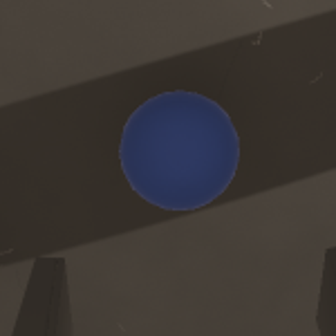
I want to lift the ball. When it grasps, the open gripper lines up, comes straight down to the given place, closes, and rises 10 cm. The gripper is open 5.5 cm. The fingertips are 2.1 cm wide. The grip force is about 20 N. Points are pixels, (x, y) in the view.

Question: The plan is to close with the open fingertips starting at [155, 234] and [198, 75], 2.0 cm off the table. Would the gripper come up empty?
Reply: No
